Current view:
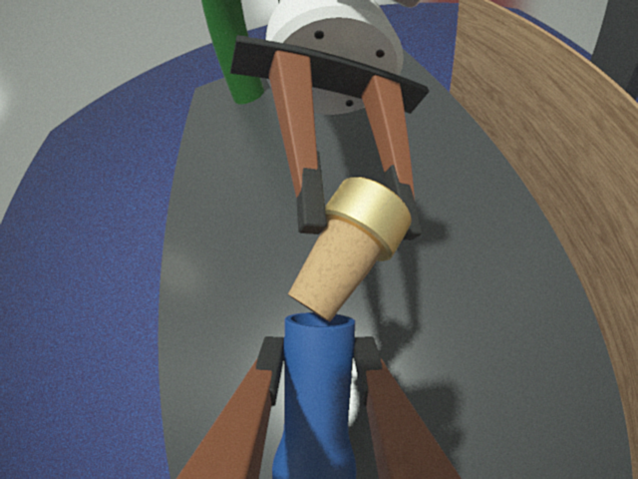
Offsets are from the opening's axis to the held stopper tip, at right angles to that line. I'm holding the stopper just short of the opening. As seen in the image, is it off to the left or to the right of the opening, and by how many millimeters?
To the left, 4.2 mm
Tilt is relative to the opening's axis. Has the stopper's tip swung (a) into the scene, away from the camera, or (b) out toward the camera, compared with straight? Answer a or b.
b
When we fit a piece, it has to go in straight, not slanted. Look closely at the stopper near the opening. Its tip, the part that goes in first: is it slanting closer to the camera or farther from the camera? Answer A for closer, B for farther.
A
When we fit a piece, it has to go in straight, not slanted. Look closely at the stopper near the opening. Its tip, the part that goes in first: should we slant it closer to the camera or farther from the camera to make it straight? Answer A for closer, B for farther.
B
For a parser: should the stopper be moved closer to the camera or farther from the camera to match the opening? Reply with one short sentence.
It should be moved farther from the camera.
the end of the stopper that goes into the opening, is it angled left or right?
left
